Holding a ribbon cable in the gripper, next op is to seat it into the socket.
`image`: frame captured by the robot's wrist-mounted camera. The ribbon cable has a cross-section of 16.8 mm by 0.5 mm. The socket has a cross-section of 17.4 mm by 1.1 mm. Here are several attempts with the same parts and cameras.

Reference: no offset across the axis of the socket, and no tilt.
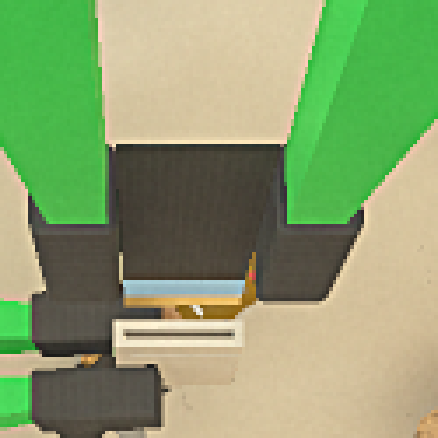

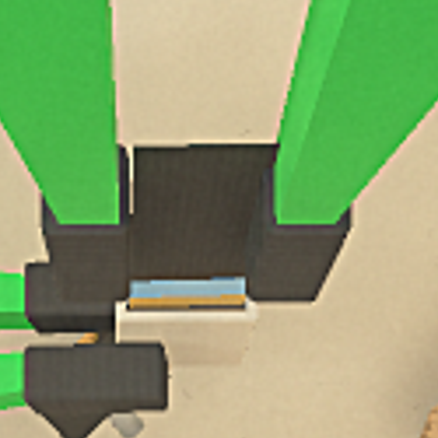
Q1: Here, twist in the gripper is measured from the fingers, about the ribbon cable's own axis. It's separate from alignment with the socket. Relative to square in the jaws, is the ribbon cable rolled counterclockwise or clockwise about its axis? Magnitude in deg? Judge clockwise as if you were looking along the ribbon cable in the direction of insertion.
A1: Counterclockwise, 2 degrees

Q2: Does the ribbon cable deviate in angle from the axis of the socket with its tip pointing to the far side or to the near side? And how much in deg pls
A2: 0 degrees

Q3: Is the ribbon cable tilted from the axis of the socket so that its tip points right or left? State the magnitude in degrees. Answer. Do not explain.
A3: Left, 1 degree

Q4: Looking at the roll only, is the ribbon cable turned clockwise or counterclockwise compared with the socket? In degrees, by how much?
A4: Counterclockwise, 2 degrees
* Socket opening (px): [186, 305]
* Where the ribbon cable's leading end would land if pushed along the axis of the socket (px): [186, 304]

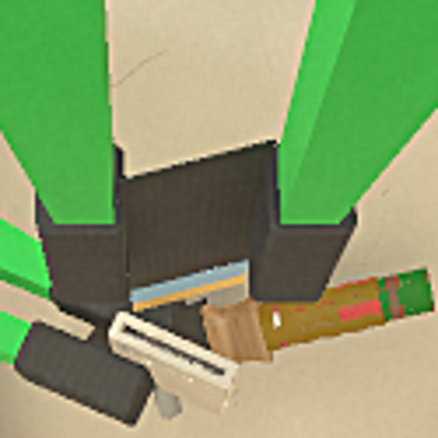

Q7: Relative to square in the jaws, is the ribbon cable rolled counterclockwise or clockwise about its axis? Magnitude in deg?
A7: Counterclockwise, 15 degrees

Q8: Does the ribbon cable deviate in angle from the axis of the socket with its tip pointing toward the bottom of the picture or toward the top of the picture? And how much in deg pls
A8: 0 degrees

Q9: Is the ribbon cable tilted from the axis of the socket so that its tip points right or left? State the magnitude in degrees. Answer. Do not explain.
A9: 0 degrees

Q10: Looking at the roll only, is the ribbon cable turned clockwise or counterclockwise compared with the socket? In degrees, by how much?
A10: Counterclockwise, 40 degrees
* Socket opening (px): [173, 350]
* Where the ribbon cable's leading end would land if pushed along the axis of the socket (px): [187, 317]

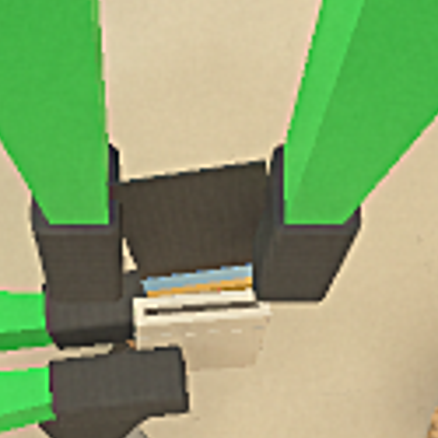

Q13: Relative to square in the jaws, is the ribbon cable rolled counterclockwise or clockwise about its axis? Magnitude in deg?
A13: Counterclockwise, 7 degrees

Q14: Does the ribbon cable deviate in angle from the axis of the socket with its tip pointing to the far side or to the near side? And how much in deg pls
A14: Far side, 10 degrees

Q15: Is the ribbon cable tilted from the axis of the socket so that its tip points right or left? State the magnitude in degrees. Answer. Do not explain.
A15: Right, 5 degrees

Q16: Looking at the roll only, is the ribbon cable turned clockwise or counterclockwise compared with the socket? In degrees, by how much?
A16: Counterclockwise, 2 degrees
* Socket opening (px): [202, 306]
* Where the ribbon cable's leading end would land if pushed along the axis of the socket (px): [202, 307]

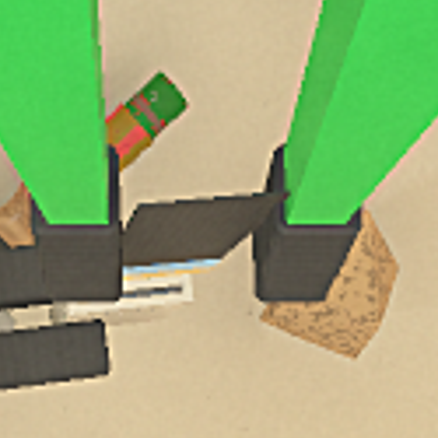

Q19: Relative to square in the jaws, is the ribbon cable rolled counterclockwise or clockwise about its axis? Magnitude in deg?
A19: Counterclockwise, 7 degrees

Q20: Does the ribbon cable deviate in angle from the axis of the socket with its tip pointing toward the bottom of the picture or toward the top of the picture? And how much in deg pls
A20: Up, 1 degree

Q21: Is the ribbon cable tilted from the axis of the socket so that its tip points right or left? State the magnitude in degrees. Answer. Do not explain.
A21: Right, 4 degrees

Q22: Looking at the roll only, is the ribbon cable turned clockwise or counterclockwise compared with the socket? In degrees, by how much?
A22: Clockwise, 1 degree
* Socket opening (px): [130, 293]
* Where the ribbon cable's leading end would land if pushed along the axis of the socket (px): [129, 294]
